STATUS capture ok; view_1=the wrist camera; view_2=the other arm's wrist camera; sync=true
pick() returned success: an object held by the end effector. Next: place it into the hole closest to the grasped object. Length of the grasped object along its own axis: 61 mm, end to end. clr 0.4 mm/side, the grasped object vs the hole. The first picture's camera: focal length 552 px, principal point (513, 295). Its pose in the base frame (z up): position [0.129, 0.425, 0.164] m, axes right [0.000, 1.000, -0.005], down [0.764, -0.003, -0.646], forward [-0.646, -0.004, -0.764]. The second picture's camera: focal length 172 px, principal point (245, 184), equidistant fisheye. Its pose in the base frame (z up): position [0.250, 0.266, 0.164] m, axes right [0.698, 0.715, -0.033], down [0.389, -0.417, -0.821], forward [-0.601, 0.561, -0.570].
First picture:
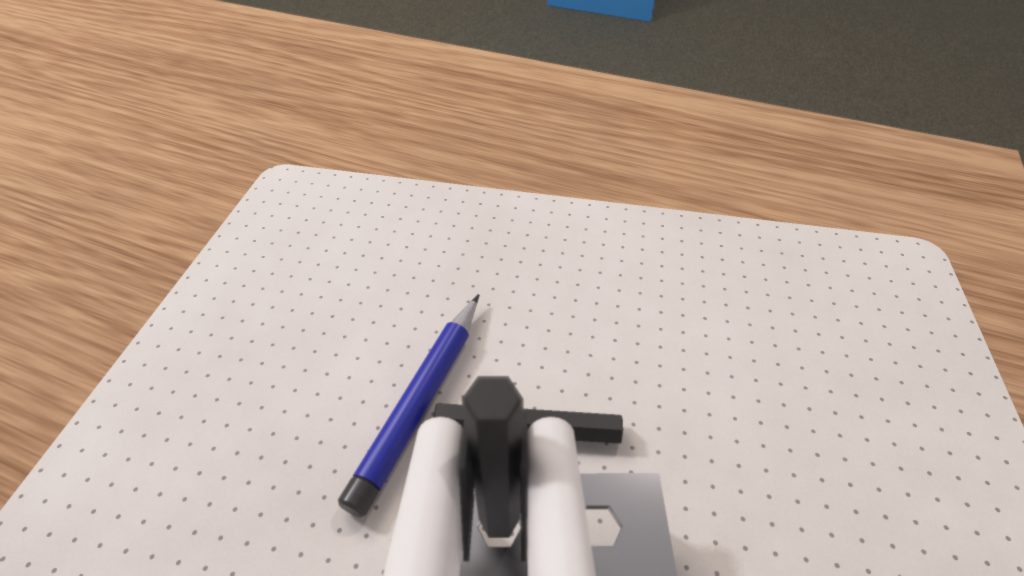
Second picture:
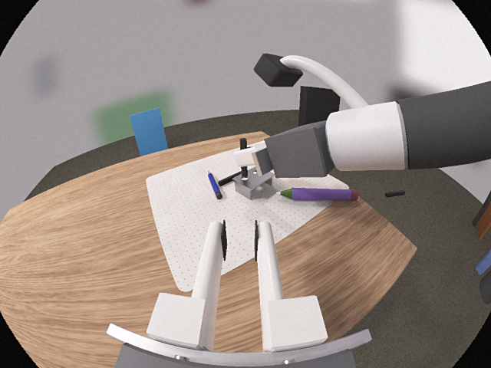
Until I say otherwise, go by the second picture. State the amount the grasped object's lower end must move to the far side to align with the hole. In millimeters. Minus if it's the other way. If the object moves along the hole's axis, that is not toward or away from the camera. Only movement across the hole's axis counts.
-0.1

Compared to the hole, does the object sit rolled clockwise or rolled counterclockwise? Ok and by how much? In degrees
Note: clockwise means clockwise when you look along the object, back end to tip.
0°

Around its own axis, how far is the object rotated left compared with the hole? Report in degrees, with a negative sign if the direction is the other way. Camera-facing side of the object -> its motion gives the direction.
0

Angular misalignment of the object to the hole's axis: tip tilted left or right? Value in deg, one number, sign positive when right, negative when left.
0

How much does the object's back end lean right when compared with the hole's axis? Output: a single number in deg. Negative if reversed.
0
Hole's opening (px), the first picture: (499, 525)
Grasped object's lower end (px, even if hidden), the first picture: (499, 519)
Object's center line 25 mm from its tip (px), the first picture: (497, 480)
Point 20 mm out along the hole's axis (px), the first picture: (497, 497)
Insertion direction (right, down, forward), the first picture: [0.00, 0.65, 0.76]
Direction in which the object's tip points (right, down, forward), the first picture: [0.00, 0.65, 0.76]
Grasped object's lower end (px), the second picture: (244, 175)
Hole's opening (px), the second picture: (244, 178)
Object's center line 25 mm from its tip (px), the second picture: (244, 161)
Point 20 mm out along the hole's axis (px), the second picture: (244, 167)
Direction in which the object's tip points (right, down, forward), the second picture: [0.03, 0.82, 0.57]
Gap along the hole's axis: 4.3 mm
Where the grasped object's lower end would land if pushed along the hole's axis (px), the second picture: (244, 178)
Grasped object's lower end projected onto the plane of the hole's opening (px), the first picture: (499, 525)
